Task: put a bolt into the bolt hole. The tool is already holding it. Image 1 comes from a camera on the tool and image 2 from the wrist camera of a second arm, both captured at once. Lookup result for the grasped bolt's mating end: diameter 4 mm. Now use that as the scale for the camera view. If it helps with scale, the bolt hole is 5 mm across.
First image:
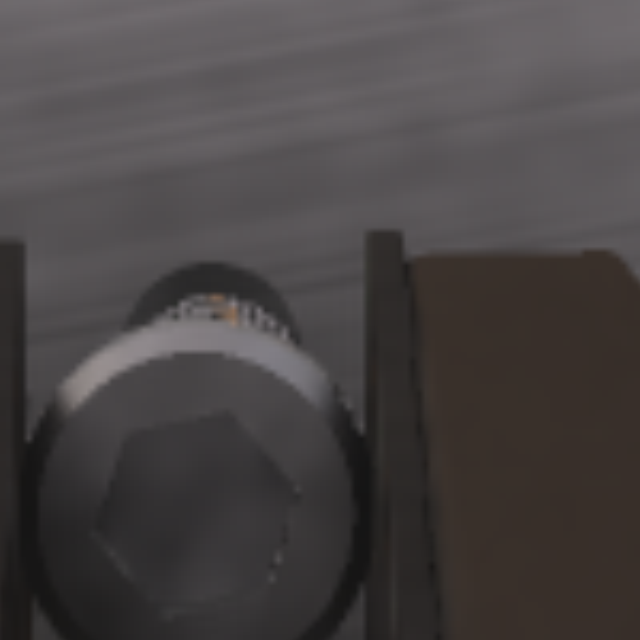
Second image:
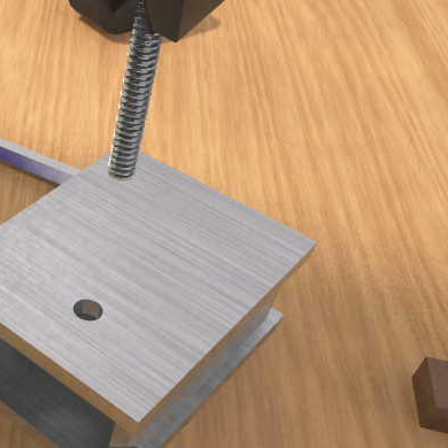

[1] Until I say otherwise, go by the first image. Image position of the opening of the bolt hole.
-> (211, 354)

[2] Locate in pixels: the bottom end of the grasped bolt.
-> (216, 382)

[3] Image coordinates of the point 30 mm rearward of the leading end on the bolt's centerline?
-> (197, 506)

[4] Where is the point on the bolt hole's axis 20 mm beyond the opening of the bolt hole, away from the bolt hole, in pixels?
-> (213, 409)

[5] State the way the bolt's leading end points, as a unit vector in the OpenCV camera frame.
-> [-0.02, 0.17, 0.98]

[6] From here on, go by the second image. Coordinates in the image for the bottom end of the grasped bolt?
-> (120, 173)

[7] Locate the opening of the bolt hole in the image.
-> (88, 309)

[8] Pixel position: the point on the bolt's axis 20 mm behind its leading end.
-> (145, 44)

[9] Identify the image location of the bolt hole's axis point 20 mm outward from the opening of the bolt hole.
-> (106, 219)

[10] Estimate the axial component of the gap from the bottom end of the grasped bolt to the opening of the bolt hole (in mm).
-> 28.0 mm

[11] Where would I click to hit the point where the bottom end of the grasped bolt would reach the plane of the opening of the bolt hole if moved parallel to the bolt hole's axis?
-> (93, 307)

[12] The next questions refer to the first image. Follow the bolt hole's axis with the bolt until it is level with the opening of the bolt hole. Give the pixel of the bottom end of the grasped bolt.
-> (211, 310)

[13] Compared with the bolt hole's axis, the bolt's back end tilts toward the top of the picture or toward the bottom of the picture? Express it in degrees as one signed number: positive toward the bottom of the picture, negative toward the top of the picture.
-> 0

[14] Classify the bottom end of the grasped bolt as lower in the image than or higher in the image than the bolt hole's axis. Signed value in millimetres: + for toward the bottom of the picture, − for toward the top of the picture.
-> -1.2

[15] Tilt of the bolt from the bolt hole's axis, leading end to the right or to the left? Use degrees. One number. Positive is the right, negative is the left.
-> 1

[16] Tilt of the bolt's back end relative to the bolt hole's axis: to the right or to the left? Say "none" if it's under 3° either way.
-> none

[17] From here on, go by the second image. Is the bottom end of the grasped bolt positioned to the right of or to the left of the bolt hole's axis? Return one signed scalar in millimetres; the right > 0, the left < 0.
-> 0.8

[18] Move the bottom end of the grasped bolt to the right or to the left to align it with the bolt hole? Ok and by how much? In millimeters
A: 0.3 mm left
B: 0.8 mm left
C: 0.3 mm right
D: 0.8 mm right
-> B
